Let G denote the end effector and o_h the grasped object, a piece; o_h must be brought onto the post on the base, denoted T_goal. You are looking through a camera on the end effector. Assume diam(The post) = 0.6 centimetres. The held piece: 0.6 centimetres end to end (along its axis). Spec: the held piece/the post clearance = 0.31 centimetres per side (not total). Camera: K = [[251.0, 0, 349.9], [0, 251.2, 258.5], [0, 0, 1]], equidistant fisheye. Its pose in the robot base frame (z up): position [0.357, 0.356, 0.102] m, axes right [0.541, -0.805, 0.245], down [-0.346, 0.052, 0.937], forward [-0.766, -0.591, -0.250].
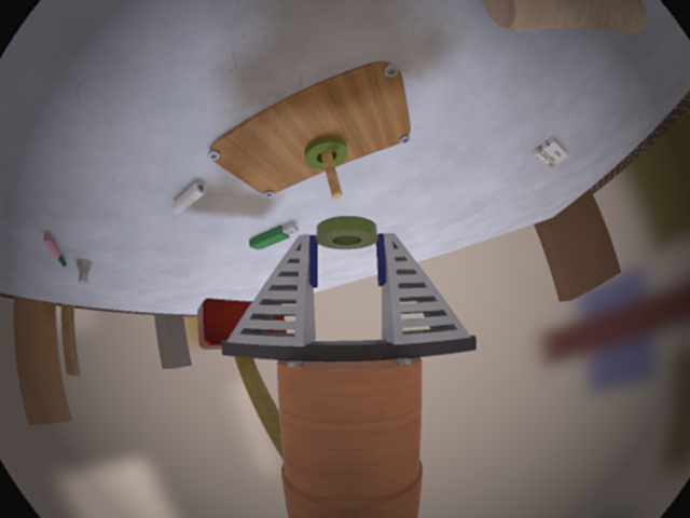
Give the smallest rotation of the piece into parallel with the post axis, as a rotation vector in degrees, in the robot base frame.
[10, 8, 0]

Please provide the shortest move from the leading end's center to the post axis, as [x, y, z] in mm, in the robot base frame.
[-16.4, -12.6, 0.0]

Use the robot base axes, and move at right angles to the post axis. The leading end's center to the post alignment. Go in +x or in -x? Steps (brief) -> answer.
Move right ≈ -0.4 mm, along [0.62, -0.78, 0.00]
Move away from the camera ≈ 20.7 mm, along [-0.78, -0.62, 0.00]
x: -0.4 × 0.62 + 20.7 × -0.78 = -16.4 mm
Answer: -x

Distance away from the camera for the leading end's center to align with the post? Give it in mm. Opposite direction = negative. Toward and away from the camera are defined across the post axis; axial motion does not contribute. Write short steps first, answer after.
Leading end at (346, 227), post at (337, 196)
Gap along the axis ≈ 26.6 mm
Pushed straight on, it lands at (332, 175)
Its miss has a component of 21.6 px towards the camera
Scale that way ≈ 1.04 px/mm
Offset = 21.6 / 1.04 = 20.8 mm
Answer: 20.8

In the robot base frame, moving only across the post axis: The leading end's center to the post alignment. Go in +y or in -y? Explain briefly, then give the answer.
Move right ≈ -0.4 mm, along [0.62, -0.78, 0.00]
Move away from the camera ≈ 20.7 mm, along [-0.78, -0.62, 0.00]
y: -0.4 × -0.78 + 20.7 × -0.62 = -12.5 mm
Answer: -y

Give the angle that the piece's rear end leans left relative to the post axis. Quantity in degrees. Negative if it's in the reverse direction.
13

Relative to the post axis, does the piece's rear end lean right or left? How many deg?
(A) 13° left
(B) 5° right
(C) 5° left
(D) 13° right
A
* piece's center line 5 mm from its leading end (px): (346, 239)
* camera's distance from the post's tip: 13.4 cm
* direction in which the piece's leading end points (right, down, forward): [-0.02, -0.97, 0.25]
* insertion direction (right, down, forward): [-0.24, -0.94, 0.25]
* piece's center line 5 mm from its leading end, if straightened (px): (349, 238)
